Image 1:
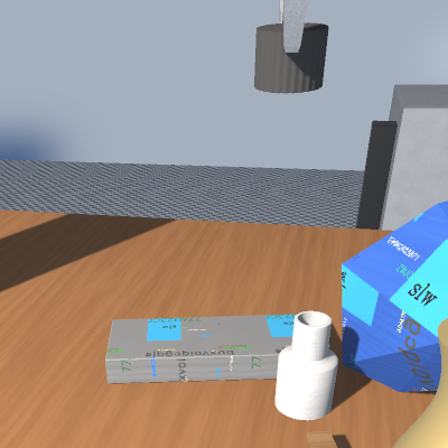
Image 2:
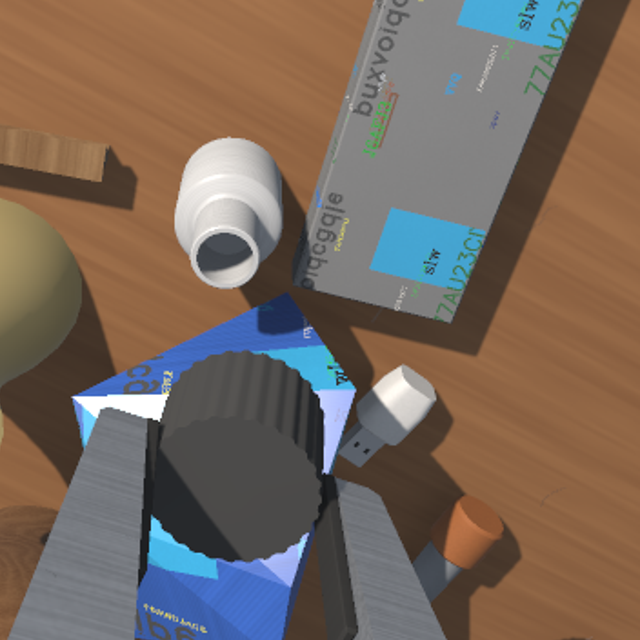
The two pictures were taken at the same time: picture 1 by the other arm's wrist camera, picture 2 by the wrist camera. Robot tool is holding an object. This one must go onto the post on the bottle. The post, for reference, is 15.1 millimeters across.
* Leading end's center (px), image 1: (287, 86)
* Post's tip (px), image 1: (313, 318)
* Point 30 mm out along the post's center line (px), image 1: (321, 247)
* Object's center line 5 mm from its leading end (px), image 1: (289, 68)
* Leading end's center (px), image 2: (243, 420)
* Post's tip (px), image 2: (224, 258)
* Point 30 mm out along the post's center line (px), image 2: (218, 326)
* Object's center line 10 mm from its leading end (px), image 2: (236, 463)
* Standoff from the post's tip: 84.3 mm
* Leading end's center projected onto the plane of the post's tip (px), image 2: (253, 189)
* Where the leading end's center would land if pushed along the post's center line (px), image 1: (270, 318)
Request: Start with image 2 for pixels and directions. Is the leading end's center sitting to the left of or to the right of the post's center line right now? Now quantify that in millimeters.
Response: 5.0 mm right
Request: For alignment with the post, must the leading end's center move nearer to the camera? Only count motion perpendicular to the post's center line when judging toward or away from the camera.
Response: No
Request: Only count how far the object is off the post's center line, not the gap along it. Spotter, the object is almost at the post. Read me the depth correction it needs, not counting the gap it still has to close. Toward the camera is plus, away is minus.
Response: -16.4 mm
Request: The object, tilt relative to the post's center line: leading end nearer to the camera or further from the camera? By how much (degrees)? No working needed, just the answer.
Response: 2 degrees further
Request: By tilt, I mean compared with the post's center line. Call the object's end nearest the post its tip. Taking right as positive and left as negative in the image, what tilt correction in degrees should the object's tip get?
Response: -4°
